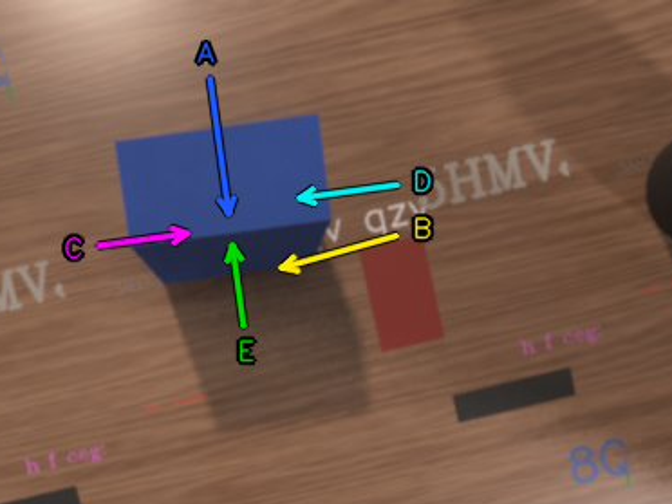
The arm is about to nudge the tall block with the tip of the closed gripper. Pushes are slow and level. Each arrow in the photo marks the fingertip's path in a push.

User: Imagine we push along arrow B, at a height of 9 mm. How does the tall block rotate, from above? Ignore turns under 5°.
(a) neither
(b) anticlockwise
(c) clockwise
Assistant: c
